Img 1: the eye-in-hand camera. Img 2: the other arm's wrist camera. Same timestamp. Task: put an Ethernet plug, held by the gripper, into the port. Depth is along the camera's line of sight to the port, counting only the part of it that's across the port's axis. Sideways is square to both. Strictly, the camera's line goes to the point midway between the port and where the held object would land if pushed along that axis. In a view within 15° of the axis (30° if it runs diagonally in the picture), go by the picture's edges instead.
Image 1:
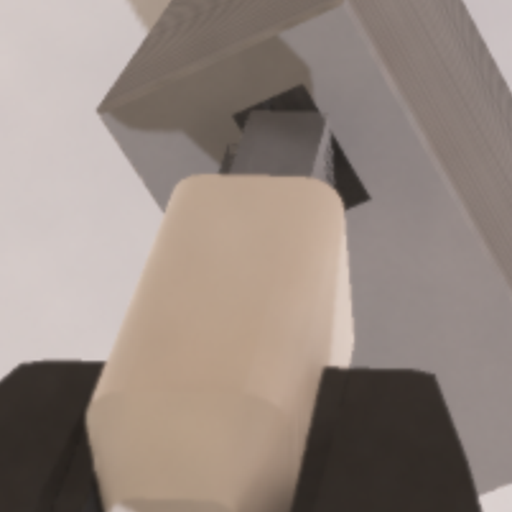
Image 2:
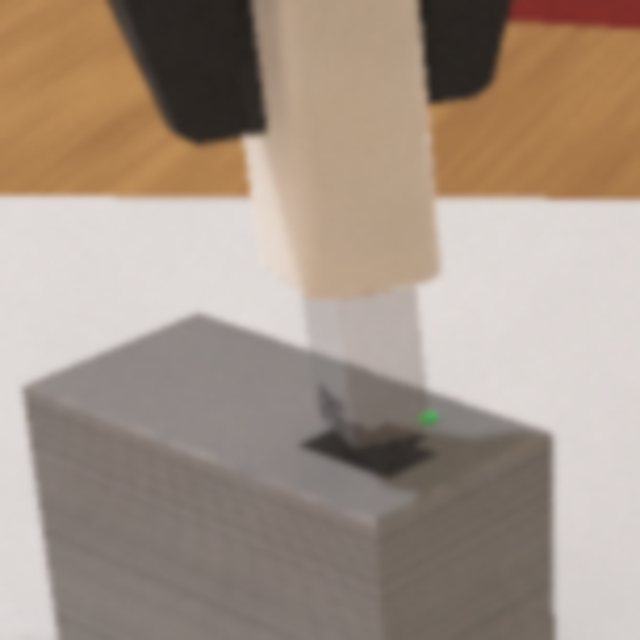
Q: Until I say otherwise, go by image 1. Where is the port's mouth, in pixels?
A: x=302, y=157
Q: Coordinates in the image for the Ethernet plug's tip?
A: x=295, y=168
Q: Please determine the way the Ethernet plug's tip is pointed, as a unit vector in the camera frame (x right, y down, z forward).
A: [0.01, -0.59, 0.81]
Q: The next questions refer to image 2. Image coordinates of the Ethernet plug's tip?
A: x=367, y=425
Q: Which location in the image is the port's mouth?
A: x=367, y=449
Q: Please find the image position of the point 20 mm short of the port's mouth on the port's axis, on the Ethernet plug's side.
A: x=355, y=250
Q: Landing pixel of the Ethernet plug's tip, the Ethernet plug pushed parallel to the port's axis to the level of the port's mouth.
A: x=368, y=450
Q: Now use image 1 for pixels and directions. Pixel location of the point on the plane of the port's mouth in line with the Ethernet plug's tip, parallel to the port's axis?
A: x=301, y=155
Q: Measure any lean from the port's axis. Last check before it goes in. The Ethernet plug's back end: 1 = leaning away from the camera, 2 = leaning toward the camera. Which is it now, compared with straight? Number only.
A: 1
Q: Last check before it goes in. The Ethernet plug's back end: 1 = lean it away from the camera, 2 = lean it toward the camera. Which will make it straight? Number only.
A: 2
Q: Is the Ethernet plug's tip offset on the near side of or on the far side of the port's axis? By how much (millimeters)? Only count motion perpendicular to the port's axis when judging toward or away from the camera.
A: 0.2 mm to the near side
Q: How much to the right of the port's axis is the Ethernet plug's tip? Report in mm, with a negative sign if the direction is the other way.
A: -0.2
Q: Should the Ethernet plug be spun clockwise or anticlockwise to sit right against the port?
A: anticlockwise
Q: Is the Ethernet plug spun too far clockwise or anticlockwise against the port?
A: clockwise
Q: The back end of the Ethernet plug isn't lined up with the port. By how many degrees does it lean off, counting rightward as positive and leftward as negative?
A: +3°
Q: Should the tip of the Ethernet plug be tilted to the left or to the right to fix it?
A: The tip should be tilted to the right.
